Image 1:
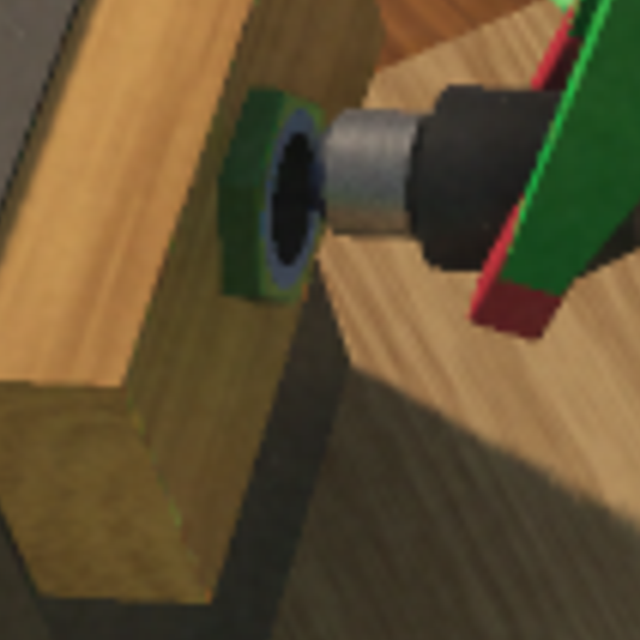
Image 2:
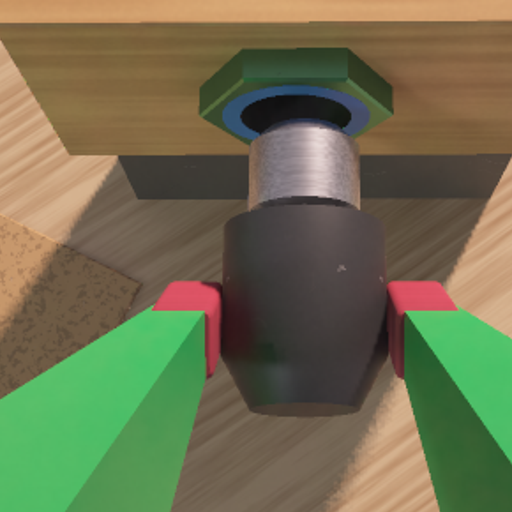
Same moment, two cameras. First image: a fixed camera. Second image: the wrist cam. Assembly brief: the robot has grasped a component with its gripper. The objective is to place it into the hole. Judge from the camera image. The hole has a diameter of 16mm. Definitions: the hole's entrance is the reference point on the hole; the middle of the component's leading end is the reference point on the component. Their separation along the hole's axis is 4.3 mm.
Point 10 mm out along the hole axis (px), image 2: (295, 183)
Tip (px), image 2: (304, 133)
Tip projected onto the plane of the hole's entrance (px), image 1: (288, 169)
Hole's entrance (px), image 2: (295, 117)
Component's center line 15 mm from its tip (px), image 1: (452, 177)
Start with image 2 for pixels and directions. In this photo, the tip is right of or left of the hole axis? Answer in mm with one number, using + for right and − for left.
1.2
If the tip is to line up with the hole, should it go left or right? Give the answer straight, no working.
Left
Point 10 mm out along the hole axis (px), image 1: (377, 203)
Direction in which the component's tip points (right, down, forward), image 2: [0.00, -0.96, 0.27]
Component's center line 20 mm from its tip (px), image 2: (304, 273)
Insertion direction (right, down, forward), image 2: [0.00, -0.96, 0.27]
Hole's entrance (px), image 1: (293, 198)
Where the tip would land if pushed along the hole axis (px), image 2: (304, 105)
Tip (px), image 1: (325, 170)
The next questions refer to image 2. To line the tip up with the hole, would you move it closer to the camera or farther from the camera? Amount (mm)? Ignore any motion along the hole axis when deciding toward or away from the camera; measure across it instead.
4.3 mm farther
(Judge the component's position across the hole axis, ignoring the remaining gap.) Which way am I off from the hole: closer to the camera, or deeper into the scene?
Closer to the camera.
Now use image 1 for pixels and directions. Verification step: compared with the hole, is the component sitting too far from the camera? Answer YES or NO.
NO
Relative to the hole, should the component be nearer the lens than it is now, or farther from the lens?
Farther
